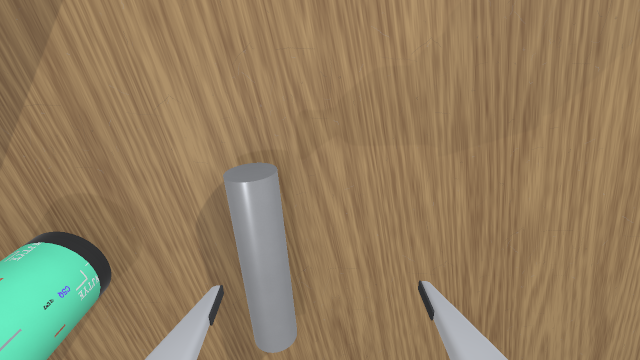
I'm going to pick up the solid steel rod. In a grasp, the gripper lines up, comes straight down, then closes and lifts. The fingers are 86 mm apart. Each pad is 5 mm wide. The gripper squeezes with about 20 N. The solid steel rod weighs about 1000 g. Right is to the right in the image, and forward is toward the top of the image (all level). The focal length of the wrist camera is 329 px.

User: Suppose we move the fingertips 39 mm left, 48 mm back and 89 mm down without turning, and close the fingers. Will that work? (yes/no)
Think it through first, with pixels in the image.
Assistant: Open fingertips: (208, 258) and (324, 255)
Their height above the table: 12 mm
Way in: clear.
The fingers overlap it by 22 mm from their tips.
Width at the pads: 34 mm
Once gripped, the pads press on it head-on.
Weight: about 1000 g
Center of mass: (264, 262), 2 mm horizontally from the middle of where it's gripped
The pads can hold that.
Answer: yes
